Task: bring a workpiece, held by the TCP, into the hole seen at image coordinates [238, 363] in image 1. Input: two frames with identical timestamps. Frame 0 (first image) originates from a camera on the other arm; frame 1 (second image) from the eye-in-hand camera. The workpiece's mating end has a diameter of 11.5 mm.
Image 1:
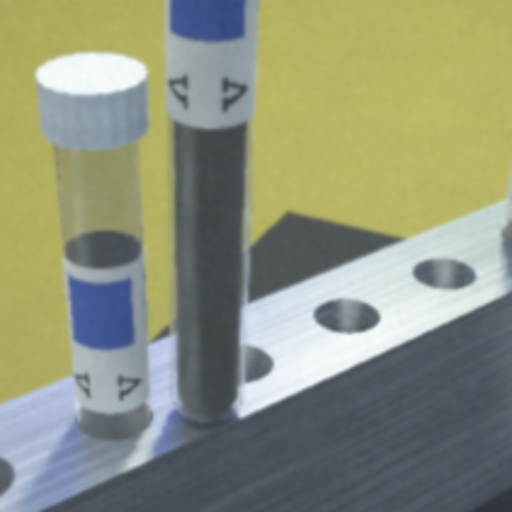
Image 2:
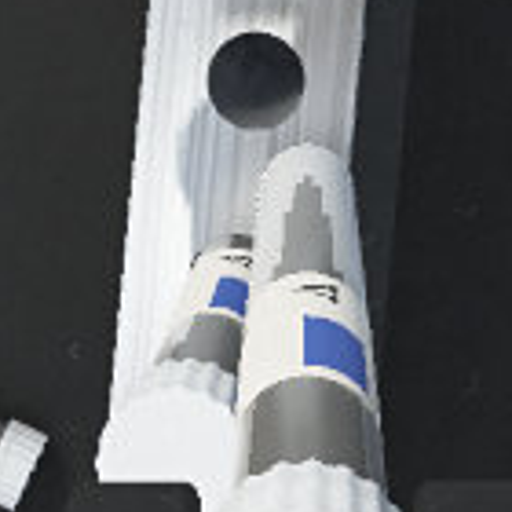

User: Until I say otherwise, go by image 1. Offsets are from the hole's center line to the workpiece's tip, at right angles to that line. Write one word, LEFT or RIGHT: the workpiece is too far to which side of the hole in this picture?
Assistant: LEFT
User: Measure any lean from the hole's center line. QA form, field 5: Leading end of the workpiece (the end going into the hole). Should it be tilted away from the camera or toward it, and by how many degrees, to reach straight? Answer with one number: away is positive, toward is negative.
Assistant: -3°
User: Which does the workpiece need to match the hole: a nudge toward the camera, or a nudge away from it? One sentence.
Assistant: It needs a nudge away from the camera.
